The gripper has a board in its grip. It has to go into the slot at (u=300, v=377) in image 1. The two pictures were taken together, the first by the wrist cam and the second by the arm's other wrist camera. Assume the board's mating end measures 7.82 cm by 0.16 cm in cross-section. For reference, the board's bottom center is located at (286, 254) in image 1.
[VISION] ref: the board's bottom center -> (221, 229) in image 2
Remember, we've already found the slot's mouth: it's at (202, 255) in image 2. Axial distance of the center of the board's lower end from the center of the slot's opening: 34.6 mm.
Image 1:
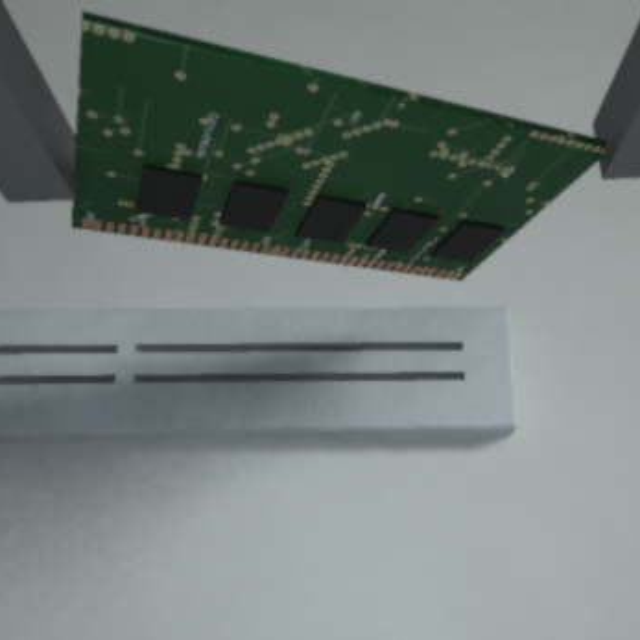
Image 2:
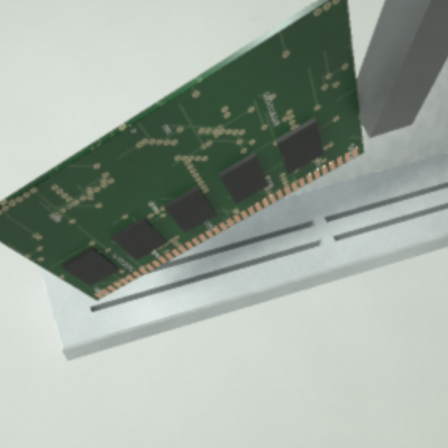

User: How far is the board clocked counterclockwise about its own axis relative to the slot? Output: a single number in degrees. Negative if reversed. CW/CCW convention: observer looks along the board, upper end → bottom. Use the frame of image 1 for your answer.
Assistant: 3
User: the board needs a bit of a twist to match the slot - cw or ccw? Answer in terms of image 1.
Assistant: cw
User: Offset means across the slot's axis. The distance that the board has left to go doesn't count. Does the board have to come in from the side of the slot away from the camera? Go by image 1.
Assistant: Yes
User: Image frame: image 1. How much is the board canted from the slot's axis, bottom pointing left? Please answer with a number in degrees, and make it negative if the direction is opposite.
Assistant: 21
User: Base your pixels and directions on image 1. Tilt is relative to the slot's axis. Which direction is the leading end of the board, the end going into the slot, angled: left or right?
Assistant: left
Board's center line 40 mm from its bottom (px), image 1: (363, 128)
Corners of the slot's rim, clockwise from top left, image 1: (138, 374), (459, 371), (459, 380), (137, 383)
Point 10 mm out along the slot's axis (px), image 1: (296, 363)
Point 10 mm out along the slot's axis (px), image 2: (202, 238)
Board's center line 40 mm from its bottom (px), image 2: (160, 141)
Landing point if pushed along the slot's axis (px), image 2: (216, 291)
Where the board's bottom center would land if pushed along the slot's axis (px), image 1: (299, 322)
